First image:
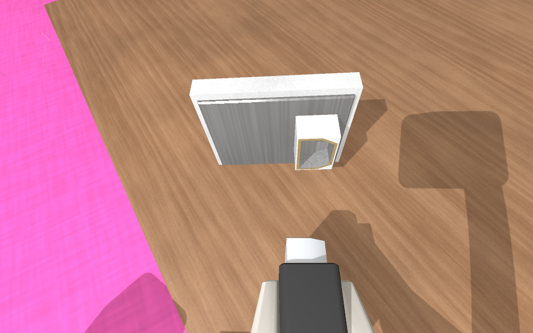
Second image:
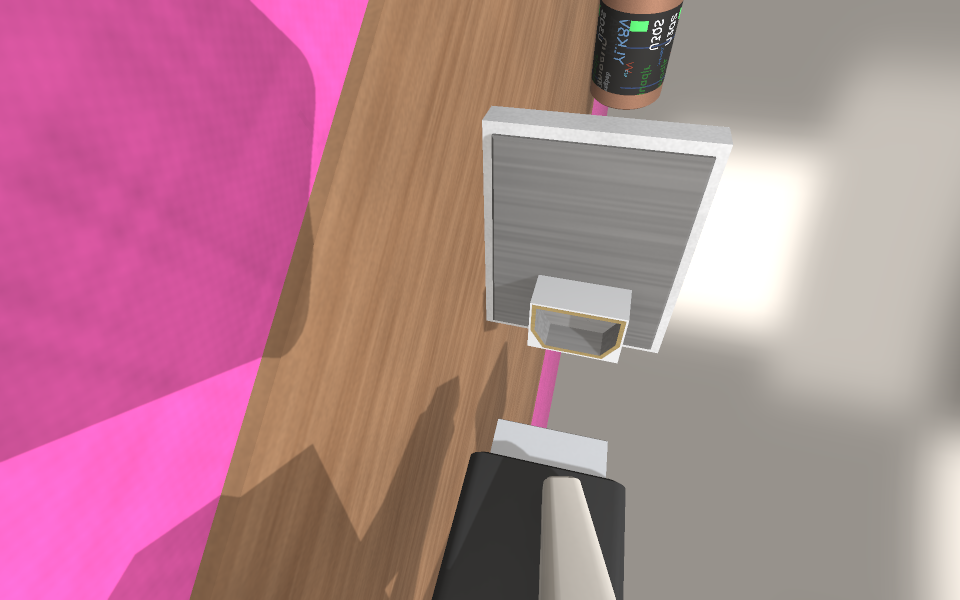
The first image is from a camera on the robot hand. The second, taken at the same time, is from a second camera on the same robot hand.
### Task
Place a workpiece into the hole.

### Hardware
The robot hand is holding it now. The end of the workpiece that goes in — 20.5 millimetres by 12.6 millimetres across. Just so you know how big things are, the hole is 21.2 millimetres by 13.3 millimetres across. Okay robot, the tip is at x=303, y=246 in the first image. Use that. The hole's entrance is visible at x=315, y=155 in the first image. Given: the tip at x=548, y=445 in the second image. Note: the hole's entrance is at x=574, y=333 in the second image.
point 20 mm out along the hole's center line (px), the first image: x=320, y=199
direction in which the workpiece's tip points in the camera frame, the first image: [0.01, -0.84, 0.55]
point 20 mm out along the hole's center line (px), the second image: x=562, y=395
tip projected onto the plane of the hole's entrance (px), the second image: x=575, y=313
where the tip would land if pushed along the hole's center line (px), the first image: x=297, y=156

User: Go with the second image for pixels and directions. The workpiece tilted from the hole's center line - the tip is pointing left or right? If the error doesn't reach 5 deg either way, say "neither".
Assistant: neither

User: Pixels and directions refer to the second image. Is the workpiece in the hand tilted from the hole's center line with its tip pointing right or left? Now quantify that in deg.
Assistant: left, 3 deg

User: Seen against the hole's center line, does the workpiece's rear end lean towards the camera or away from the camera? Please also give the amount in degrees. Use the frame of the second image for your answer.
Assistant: 0 deg

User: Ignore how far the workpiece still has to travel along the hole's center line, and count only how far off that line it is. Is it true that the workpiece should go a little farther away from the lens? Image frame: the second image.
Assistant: Yes

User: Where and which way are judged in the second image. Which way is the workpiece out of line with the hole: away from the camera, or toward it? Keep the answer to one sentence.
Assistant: It is out of line toward the camera.

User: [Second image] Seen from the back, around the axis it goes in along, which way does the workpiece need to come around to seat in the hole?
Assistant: Counterclockwise

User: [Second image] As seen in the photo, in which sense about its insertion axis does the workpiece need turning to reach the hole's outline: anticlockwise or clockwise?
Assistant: anticlockwise
